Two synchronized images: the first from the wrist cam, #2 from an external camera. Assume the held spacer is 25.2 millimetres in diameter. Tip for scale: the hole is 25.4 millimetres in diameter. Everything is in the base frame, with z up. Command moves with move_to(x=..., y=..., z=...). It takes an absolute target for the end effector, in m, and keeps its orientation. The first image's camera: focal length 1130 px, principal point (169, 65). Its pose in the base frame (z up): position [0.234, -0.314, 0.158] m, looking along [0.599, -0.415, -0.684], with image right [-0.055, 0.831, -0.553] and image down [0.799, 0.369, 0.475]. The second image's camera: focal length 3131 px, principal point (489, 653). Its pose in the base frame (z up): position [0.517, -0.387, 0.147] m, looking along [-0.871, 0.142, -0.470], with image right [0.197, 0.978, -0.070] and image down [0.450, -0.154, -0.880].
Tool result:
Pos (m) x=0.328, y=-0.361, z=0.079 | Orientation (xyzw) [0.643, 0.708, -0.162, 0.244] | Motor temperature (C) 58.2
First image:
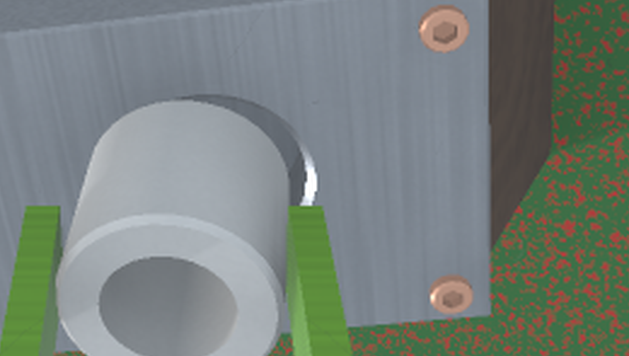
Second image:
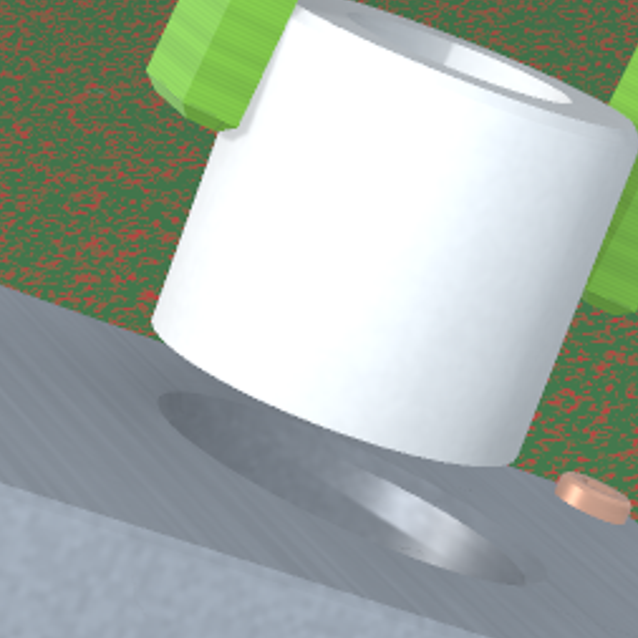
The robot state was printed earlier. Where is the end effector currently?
x=0.328, y=-0.361, z=0.079

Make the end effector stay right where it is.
move_to(x=0.328, y=-0.361, z=0.079)
